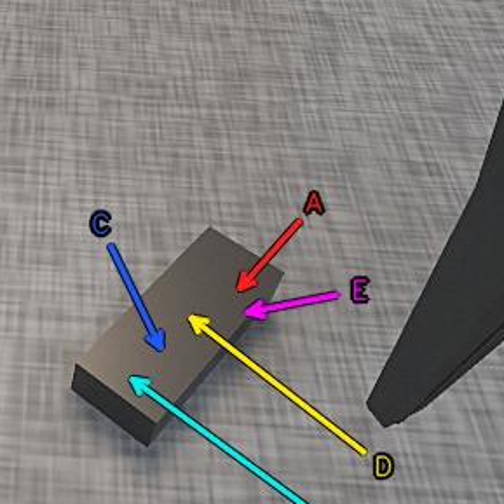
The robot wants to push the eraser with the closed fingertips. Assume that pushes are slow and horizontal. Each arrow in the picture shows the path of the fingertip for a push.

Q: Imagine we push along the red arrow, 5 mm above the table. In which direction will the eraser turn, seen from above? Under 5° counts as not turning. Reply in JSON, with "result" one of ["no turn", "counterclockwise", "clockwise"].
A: {"result": "no turn"}
